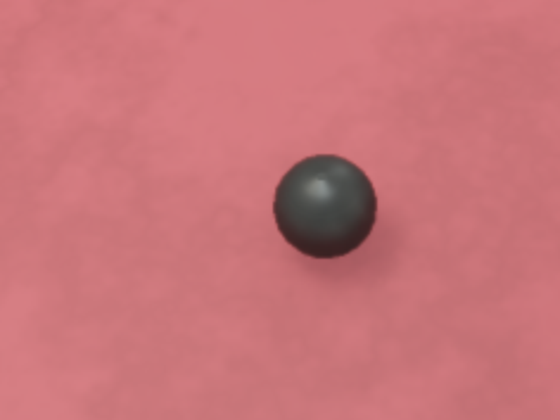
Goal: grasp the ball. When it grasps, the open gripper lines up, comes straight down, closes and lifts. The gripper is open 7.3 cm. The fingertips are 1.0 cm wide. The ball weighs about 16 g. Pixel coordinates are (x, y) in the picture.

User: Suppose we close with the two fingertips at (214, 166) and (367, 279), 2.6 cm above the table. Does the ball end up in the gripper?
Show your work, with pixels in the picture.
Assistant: Way in: clear.
The fingers overlap it by 0.7 cm from their tips.
They meet a corner or a slope.
That's too steep for friction to hold.
Answer: No.
